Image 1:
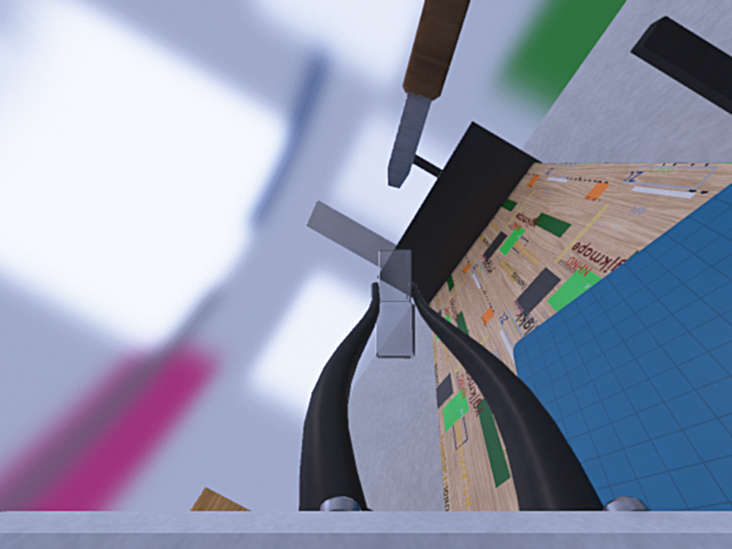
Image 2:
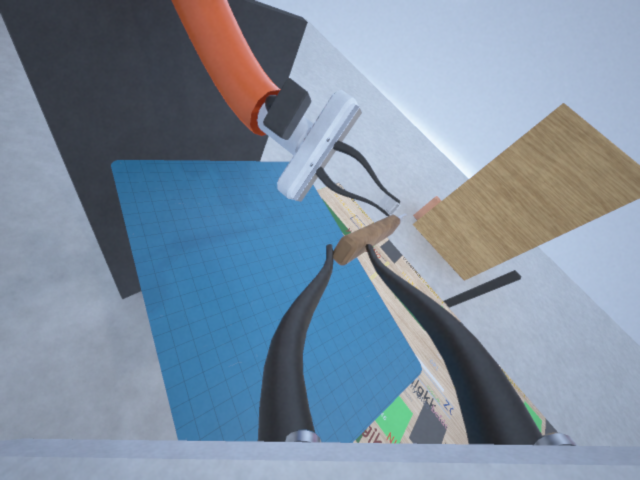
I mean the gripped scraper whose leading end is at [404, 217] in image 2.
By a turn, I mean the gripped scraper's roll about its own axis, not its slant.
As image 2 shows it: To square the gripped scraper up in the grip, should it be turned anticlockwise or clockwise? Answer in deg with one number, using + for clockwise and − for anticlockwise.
-32

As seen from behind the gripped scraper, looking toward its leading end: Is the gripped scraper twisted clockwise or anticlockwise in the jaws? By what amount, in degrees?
32° clockwise
